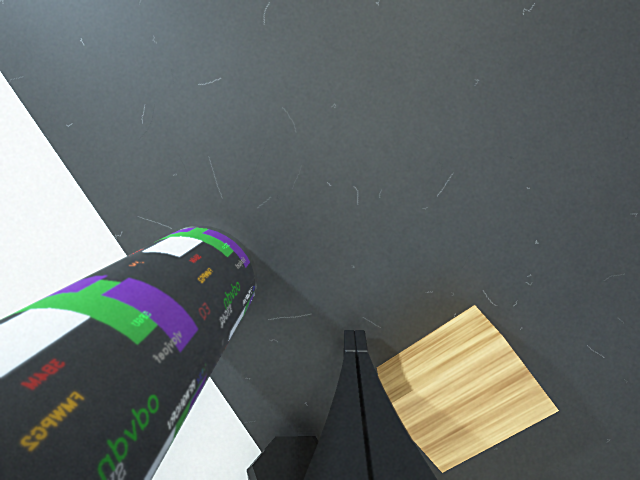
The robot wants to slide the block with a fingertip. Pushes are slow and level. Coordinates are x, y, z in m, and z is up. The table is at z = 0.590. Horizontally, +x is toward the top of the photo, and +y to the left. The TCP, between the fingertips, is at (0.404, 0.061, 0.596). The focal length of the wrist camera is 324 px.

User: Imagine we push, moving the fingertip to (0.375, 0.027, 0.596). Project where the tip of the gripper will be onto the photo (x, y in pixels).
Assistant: (417, 396)

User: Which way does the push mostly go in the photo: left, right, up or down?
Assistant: right

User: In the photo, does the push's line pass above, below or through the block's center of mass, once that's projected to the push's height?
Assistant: Below it

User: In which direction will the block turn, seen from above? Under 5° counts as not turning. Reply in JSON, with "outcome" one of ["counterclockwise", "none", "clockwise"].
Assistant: {"outcome": "counterclockwise"}

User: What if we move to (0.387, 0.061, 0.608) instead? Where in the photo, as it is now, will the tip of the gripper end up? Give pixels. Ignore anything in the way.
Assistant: (354, 391)

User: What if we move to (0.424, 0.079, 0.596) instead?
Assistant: (316, 310)

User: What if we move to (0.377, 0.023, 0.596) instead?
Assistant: (425, 393)

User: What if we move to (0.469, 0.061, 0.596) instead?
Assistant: (357, 220)
